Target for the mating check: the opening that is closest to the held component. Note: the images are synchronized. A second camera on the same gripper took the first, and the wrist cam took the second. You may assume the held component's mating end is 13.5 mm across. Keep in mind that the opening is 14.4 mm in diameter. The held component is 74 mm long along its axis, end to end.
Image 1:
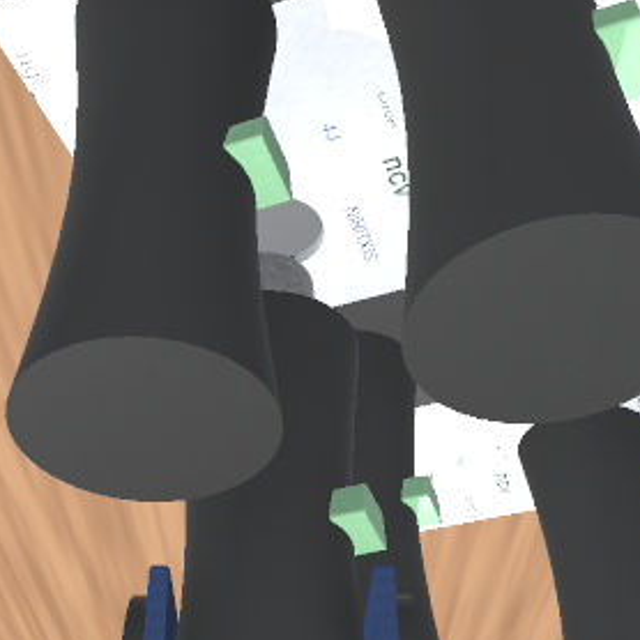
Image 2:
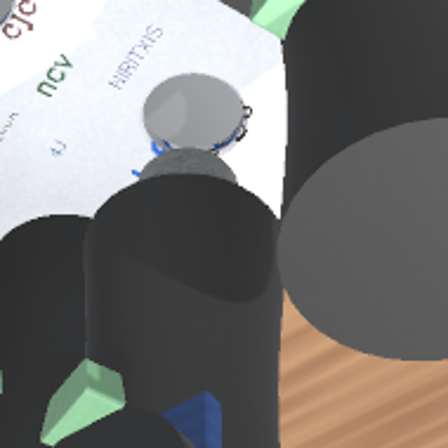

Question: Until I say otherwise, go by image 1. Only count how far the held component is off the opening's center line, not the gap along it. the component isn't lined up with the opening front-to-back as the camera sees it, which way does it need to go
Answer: back, away from the camera
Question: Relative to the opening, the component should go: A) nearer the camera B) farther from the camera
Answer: B
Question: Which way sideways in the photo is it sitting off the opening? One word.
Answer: left
